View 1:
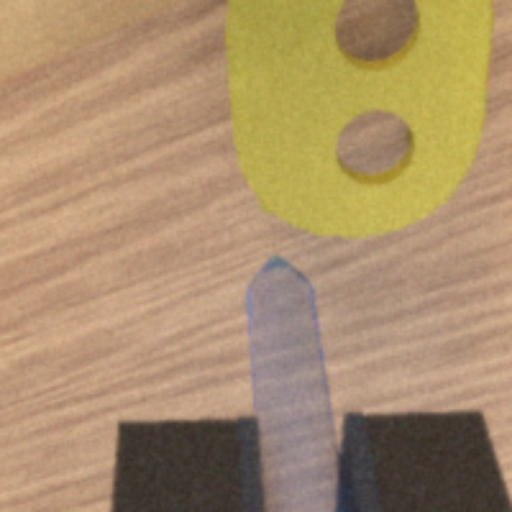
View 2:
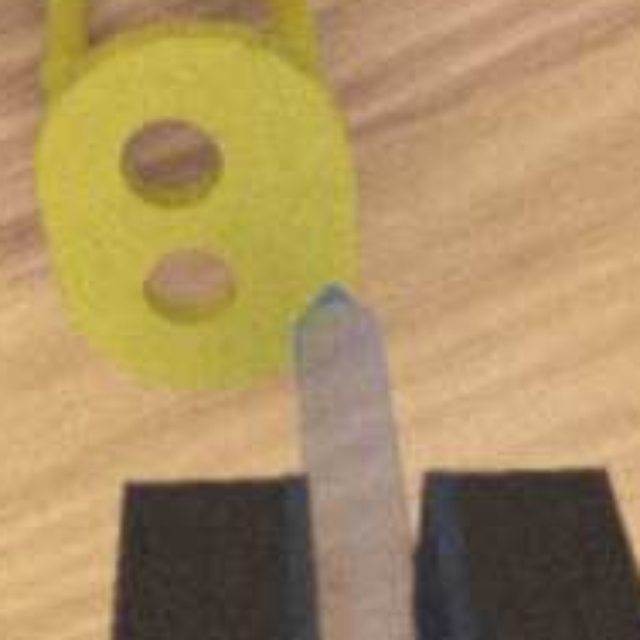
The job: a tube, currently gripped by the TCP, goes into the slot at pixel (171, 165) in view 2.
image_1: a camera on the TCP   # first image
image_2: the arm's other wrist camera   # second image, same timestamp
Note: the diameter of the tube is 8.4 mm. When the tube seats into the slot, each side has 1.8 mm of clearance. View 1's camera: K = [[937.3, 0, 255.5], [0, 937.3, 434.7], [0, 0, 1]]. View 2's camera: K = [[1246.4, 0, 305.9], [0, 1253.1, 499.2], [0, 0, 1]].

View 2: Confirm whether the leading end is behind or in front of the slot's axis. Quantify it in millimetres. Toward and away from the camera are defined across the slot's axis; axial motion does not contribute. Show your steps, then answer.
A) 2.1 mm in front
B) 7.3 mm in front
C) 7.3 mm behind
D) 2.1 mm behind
View 2: leading end at (332,293), slot at (171,165)
View 1: leading end at (275,262), slot at (375,148)
Let g be the gap along the axis, d the offset away from view 2's camera, and s the offset to the right in view 2
s ≈ 15.9 mm
In view 2 it looks 12.5 mm out along the axis: 0.53 g + 0.84 d - 0.08 s = 12.5
In view 1 it looks 10.3 mm out along the axis: 0.41 g - 0.88 d - 0.22 s = 10.3
Solving: g = 29.2 mm, d = -2.1 mm
=> A

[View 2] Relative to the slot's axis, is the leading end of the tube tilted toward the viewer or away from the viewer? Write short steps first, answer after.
Leading end at (332,293)
30 mm back along its center line: (355,500)
If it were straight, that would be at (370,514)
The difference has a component of 14.6 px toward the viewer
At about 8.09 px/mm, that's 14.6 / 8.09 = 1.8 mm
Its rear end leans asin(1.8 / 30) = 3° that way, so its leading end points away from the viewer
=> away

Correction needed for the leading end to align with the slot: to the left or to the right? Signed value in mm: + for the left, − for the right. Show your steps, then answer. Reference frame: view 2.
Leading end at (332,293), slot at (171,165)
Gap along the axis ≈ 29.2 mm
Pushed straight in, it lands at (305,137)
Its miss has a component of 135.9 px to the right
Scale that way ≈ 8.57 px/mm
Offset = 135.9 / 8.57 = 15.9 mm
=> 15.9

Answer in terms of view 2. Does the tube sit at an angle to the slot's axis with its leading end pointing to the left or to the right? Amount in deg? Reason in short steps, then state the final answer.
Leading end at (332,293)
30 mm back along its center line: (355,500)
If it were straight, that would be at (370,514)
The difference has a component of 15.2 px to the left
At about 11.95 px/mm, that's 15.2 / 11.95 = 1.3 mm
Its rear end leans asin(1.3 / 30) = 2° that way, so its leading end points to the right
=> right, 2 degrees

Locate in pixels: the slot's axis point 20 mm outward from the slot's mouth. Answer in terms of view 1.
(389,209)

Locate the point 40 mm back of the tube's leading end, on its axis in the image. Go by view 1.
(301,483)

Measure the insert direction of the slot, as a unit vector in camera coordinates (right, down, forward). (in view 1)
[0.00, -0.65, 0.76]

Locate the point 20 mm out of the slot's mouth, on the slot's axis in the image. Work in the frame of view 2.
(175,269)

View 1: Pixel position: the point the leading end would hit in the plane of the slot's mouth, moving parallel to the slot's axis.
(272,166)

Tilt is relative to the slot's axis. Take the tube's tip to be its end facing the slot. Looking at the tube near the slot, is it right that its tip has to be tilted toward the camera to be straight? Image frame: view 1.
No
